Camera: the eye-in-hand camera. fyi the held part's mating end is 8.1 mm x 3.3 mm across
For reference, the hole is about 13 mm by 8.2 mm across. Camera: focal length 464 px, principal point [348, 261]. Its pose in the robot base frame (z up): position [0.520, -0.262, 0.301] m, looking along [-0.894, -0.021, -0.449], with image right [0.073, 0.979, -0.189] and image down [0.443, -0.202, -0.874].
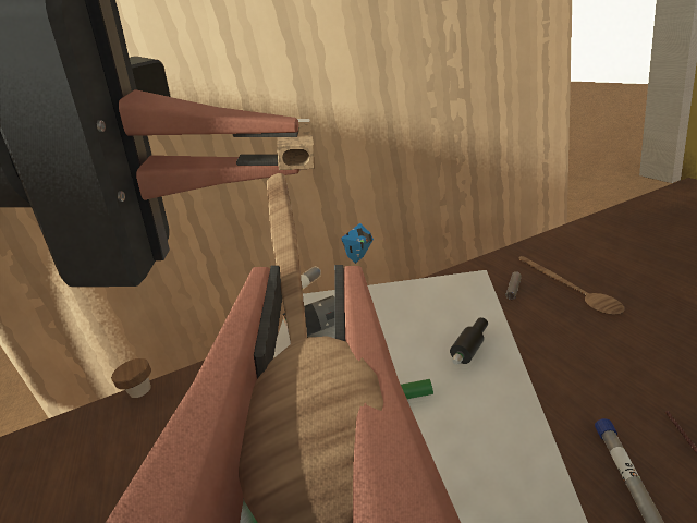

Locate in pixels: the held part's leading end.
[275, 176]
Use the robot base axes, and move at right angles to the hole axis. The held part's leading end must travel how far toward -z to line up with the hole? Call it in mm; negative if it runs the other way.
6.0
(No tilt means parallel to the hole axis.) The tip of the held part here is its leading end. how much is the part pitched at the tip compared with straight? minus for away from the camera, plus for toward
-4°
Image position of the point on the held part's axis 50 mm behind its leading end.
[282, 227]
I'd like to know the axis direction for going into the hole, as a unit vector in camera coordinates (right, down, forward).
[-0.12, -0.55, 0.83]
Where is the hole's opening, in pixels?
[295, 157]
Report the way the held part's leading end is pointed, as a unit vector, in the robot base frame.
[-0.99, -0.10, 0.07]
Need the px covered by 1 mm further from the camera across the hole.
2.0
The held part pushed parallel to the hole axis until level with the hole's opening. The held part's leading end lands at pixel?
[276, 149]
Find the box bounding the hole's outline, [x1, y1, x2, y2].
[282, 149, 309, 165]
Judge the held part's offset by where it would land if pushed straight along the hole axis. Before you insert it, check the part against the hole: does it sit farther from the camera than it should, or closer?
Closer
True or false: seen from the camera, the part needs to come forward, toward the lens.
False
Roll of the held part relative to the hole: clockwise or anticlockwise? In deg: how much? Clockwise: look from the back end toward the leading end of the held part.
Anticlockwise, 22°
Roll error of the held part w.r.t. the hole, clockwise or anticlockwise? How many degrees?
Anticlockwise, 22°
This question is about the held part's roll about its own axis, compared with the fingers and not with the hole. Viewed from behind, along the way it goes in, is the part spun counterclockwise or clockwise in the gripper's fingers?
counterclockwise
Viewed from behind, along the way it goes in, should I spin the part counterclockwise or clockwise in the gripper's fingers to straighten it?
clockwise
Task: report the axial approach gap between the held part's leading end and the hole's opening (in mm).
33.0 mm
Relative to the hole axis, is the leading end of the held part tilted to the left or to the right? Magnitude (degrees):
Left, 4°
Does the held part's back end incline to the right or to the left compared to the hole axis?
Right
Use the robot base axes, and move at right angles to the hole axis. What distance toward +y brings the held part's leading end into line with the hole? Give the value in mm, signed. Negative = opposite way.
7.8
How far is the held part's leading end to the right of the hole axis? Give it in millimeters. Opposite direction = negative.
-9.1
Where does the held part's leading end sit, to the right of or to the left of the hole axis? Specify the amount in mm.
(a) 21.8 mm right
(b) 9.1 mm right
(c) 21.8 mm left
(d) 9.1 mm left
d
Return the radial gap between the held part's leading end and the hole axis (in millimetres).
9.9 mm
